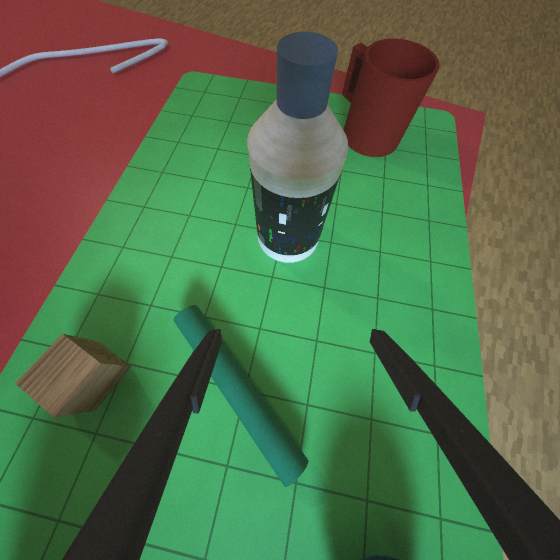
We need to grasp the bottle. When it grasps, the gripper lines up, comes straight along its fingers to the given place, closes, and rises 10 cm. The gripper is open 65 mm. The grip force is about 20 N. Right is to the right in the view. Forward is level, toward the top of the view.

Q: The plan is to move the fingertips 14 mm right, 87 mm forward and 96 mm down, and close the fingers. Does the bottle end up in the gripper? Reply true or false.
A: false

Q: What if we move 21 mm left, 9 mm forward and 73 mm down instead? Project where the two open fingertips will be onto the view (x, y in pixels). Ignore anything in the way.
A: (213, 340) and (302, 340)

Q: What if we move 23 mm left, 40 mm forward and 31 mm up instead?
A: (154, 214) and (326, 216)

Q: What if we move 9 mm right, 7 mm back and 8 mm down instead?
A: (243, 354) and (385, 354)

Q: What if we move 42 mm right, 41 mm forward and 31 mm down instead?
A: (305, 276) and (409, 277)
